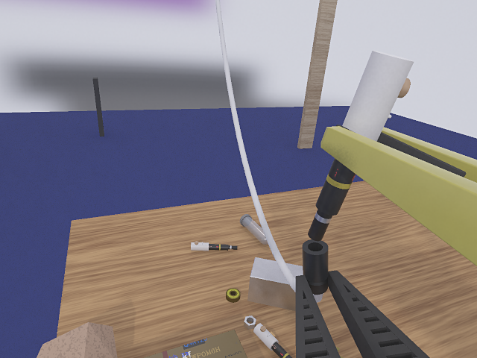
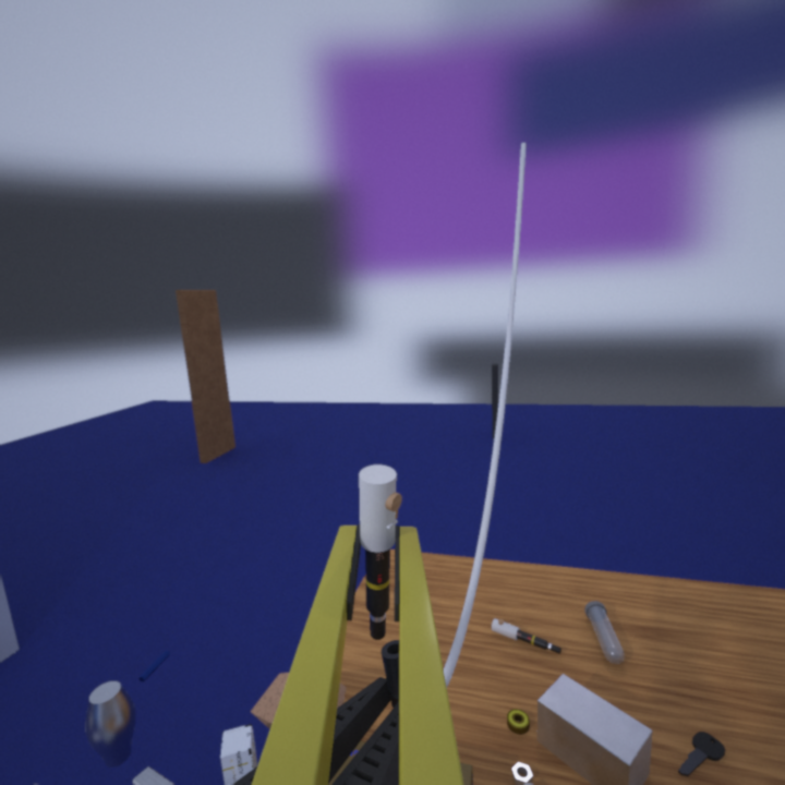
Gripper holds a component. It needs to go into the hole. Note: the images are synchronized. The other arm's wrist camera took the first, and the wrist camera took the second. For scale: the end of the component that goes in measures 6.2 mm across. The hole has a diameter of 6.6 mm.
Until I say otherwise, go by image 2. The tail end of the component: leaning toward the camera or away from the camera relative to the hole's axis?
toward
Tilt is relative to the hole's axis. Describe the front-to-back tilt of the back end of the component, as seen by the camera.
Leaning toward the camera
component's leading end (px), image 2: [377, 633]
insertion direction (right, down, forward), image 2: [0.18, 0.98, 0.09]
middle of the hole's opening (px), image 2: [394, 648]
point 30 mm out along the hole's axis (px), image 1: [314, 186]
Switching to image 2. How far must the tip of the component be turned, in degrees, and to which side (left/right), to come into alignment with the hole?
8.6 degrees, right
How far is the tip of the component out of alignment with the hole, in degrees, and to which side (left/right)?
8.6 degrees, left
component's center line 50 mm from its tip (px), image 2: [377, 528]
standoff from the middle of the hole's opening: 10 mm
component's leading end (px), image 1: [314, 236]
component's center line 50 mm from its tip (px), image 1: [363, 123]
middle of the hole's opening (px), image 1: [315, 246]
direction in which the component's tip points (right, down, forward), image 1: [-0.21, 0.85, 0.48]
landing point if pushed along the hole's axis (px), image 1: [315, 255]
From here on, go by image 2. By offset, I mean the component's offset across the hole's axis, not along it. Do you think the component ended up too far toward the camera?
Yes
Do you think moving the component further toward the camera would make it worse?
Yes
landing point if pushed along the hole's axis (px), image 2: [382, 657]
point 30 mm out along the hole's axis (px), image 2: [380, 579]
